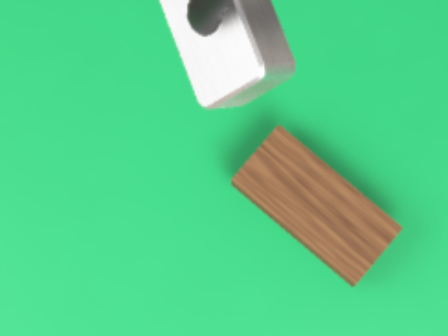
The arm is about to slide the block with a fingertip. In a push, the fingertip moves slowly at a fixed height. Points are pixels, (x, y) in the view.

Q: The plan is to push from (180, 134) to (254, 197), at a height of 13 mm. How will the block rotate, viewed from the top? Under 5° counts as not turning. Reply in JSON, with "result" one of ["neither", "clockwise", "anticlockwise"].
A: {"result": "anticlockwise"}
